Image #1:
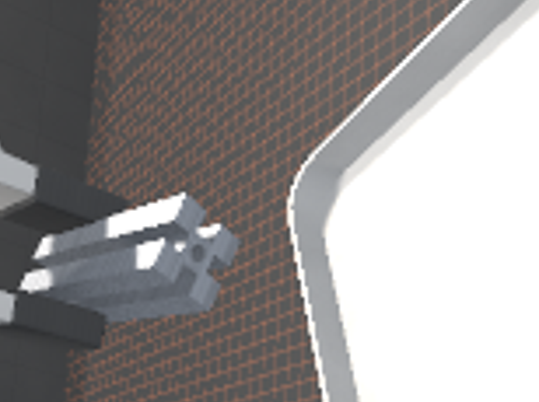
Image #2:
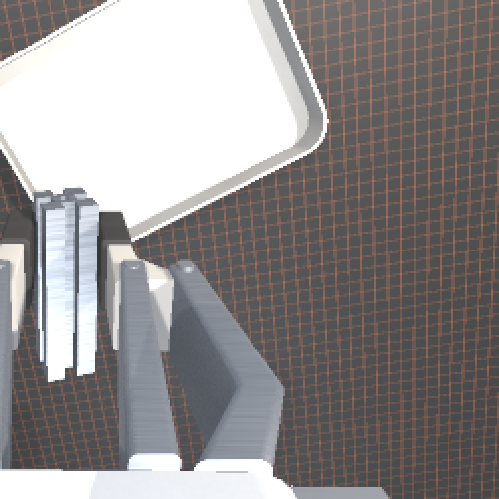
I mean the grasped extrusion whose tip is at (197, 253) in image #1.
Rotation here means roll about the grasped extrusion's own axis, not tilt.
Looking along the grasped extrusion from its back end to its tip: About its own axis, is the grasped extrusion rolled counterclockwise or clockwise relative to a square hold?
Counterclockwise
